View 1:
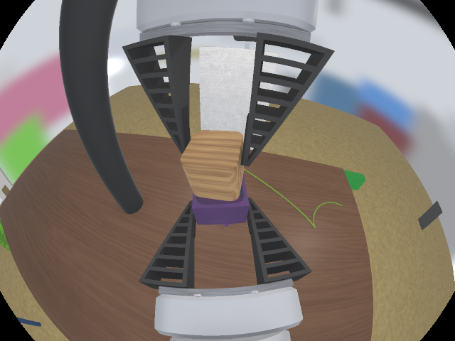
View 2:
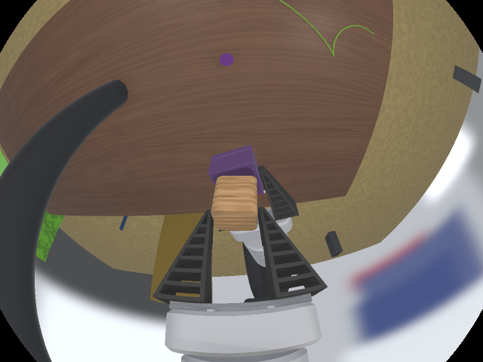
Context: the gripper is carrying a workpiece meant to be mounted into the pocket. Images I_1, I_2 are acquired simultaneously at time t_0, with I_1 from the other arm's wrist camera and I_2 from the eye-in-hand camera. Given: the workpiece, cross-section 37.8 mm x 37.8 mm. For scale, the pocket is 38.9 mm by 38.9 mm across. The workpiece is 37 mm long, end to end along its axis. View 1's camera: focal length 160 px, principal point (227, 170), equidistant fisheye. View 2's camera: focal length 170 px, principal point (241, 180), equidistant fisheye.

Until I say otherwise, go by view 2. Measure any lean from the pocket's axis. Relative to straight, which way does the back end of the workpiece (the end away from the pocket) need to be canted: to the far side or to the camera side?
Camera side
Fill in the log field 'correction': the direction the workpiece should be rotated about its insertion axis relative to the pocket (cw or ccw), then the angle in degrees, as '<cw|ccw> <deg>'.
ccw 15.1
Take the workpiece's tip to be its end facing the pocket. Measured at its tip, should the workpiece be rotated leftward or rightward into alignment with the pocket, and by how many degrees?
Leftward, 3.3°
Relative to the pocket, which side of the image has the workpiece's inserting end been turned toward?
Right
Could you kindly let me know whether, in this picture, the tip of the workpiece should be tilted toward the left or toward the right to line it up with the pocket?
The tip should be tilted toward the left.
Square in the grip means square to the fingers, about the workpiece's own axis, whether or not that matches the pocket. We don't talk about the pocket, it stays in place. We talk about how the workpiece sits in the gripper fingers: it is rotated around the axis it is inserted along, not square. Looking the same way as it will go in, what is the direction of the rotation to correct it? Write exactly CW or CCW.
CW
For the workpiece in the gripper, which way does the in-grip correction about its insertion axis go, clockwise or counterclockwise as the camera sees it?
clockwise
